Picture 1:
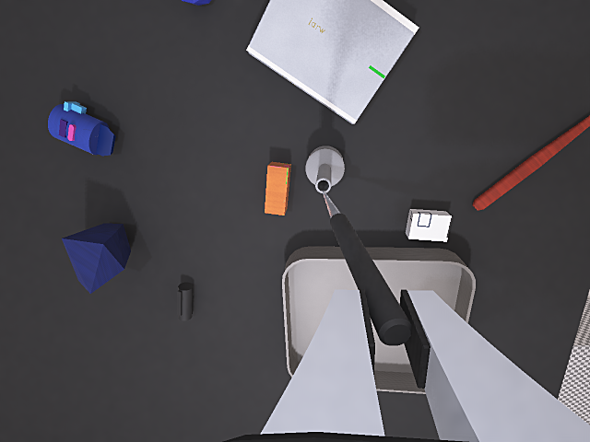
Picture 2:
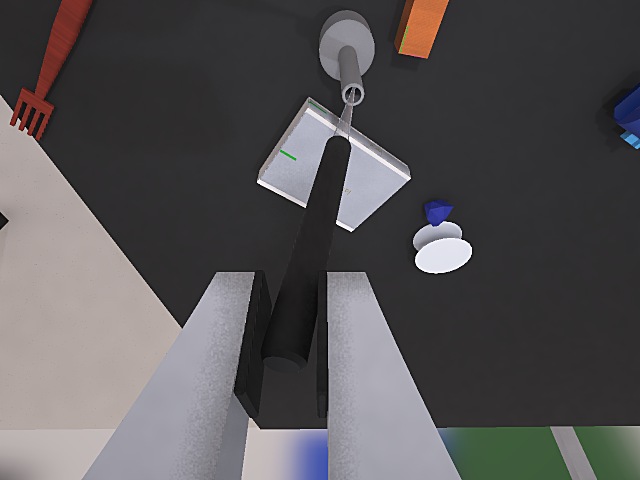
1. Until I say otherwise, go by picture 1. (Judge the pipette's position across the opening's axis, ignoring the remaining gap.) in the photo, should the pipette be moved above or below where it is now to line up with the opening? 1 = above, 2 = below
1

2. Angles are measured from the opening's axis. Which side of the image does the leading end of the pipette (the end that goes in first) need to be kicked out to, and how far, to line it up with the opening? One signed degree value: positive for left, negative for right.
-9.6°

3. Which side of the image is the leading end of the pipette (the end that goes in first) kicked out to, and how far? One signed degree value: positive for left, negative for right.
9.6°
